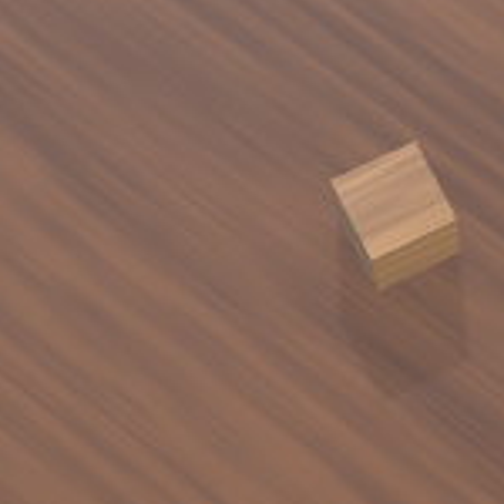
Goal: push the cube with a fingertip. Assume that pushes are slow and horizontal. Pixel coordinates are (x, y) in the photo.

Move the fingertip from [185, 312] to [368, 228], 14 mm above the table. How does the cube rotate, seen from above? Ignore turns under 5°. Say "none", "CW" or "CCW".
none
